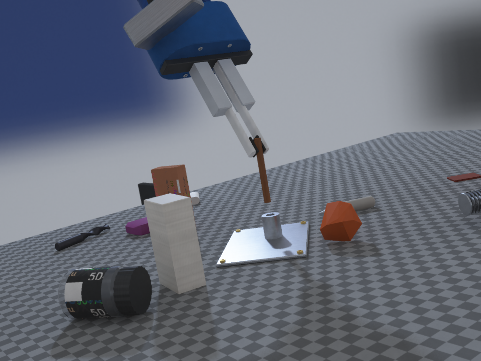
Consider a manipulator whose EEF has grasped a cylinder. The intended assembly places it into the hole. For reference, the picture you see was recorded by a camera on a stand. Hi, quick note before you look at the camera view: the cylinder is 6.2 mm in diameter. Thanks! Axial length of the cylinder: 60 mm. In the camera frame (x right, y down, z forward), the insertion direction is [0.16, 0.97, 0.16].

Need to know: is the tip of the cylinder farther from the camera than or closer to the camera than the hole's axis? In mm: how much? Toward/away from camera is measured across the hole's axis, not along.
Unclear from this view: somewhere between 9.0 mm closer and 8.0 mm farther. A closer look or another angle would help.

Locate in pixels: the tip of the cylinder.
[267, 202]

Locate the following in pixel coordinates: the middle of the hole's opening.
[270, 214]

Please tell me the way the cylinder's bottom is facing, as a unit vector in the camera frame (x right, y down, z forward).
[0.17, 0.97, 0.16]

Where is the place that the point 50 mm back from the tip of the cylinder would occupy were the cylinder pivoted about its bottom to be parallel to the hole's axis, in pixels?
[259, 148]

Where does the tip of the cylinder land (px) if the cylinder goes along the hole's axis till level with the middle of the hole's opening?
[269, 214]
